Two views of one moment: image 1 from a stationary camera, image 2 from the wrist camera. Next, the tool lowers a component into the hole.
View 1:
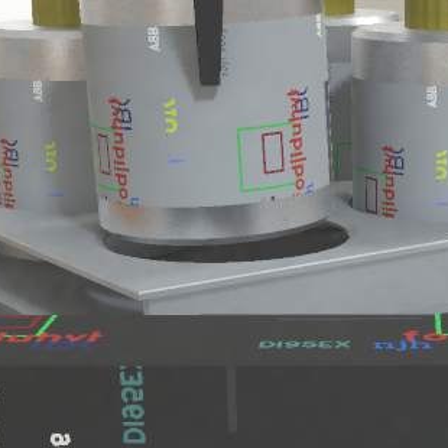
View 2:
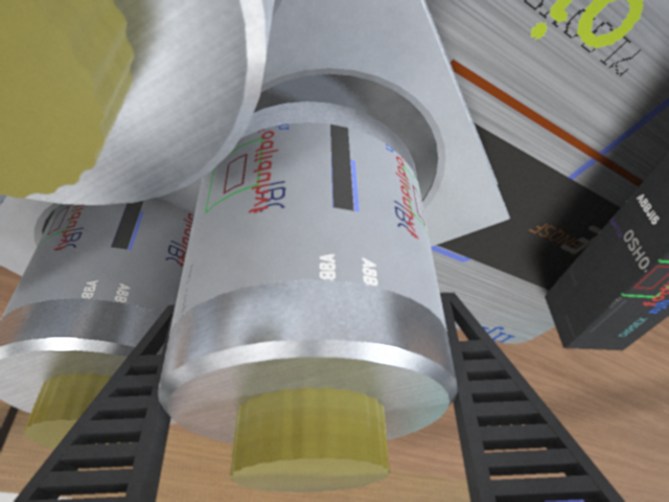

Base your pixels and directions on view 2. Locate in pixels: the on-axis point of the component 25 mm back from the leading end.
(311, 255)

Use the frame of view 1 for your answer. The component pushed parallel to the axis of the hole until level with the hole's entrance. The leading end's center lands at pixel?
(218, 228)

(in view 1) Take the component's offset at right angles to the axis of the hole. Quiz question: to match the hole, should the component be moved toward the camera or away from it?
Toward it

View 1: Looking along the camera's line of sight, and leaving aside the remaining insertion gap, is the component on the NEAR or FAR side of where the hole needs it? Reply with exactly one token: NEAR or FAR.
FAR

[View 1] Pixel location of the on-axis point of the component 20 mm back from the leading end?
(213, 144)

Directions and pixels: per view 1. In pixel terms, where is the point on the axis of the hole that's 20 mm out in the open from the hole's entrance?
(224, 156)

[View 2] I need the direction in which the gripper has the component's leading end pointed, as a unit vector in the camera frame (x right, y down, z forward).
[-0.04, -0.80, 0.60]

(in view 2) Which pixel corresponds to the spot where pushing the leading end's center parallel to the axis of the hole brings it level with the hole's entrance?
(312, 181)

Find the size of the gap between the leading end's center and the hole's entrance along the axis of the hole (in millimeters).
2.2

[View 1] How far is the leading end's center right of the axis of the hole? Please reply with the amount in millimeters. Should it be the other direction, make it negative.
-2.1

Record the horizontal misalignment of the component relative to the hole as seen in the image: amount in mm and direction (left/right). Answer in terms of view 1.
2.1 mm left

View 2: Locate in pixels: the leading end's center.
(311, 186)

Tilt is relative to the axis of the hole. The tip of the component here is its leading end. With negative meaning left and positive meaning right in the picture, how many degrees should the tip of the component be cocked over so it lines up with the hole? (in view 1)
-2°

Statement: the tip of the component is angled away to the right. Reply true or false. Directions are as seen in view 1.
true

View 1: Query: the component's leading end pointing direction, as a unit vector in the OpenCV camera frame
[0.04, 0.97, 0.25]

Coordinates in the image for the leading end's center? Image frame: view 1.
(218, 220)

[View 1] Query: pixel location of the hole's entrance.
(227, 232)

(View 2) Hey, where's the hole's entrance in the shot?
(330, 176)
